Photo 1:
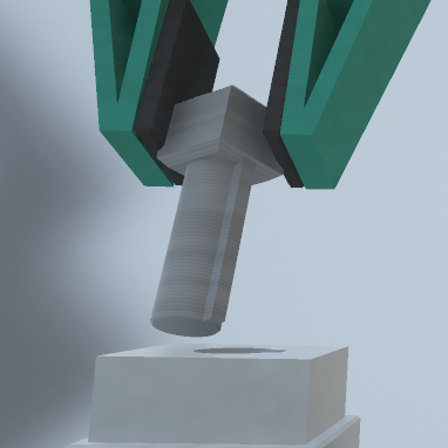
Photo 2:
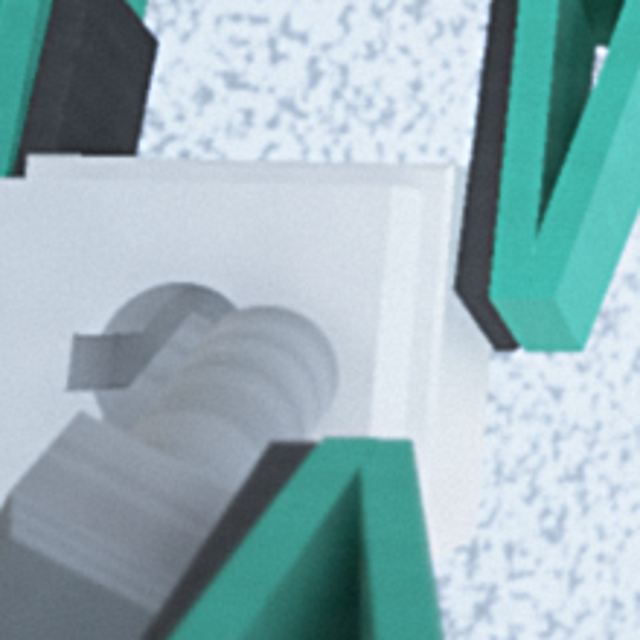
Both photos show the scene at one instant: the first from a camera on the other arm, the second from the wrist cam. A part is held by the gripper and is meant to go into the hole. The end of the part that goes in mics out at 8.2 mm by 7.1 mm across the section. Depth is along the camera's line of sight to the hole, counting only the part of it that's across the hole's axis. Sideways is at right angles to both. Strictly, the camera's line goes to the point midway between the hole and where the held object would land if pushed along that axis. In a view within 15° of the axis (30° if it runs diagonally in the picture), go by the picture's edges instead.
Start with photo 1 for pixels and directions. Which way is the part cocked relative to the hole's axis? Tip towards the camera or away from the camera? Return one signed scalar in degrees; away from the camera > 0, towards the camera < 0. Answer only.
-20
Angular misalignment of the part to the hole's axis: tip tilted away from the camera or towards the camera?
towards
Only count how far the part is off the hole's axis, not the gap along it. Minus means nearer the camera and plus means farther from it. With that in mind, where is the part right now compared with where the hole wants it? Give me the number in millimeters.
+2 mm
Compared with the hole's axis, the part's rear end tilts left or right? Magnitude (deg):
7 degrees right
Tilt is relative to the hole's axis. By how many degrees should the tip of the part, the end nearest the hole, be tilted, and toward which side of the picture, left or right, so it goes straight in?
7° to the right
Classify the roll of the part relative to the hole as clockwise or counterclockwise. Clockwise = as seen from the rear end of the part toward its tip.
clockwise
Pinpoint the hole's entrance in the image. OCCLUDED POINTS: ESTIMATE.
[234, 350]
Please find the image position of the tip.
[185, 327]
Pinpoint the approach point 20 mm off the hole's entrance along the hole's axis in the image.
[248, 162]
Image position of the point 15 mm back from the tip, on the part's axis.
[213, 199]
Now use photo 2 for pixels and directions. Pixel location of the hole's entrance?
[173, 364]
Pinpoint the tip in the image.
[268, 371]
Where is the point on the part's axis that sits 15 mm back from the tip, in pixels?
[164, 517]
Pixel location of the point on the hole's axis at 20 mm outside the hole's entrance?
[19, 384]
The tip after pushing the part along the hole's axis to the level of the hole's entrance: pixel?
[280, 369]
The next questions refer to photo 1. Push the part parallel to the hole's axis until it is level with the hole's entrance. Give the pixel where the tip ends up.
[183, 349]
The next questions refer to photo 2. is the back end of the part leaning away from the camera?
yes
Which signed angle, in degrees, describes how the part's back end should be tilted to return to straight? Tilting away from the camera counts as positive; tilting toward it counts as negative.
-3°
